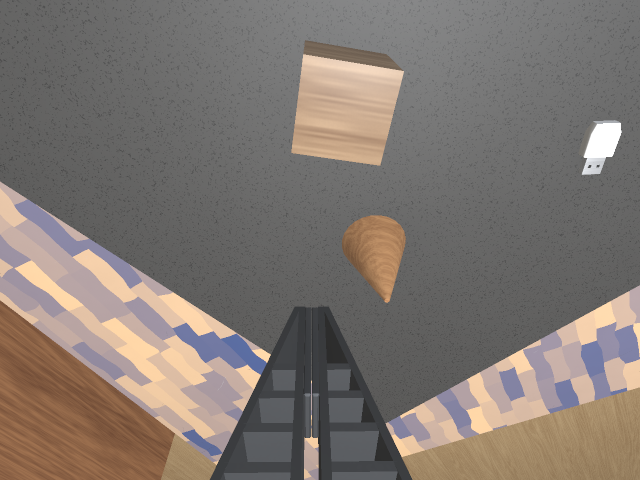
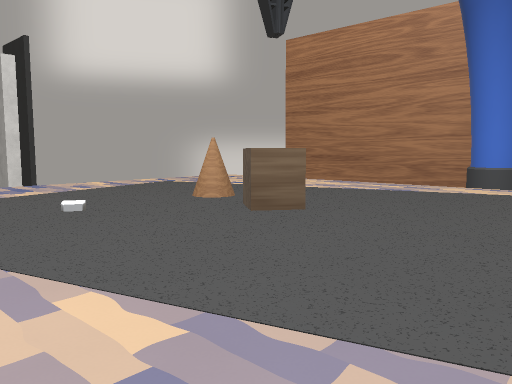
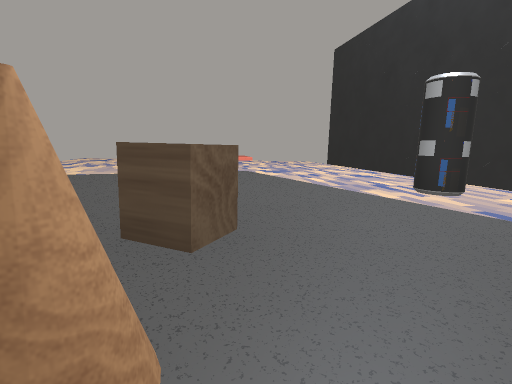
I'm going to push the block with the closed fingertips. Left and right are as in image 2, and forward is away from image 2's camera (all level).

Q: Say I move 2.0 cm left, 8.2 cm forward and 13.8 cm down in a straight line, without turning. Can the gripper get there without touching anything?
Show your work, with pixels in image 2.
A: Path of the gripper's tip: [275, 35] to [254, 177]
Height above the table: 15.5 cm to 1.7 cm
Nothing is in the way.
Answer: Yes
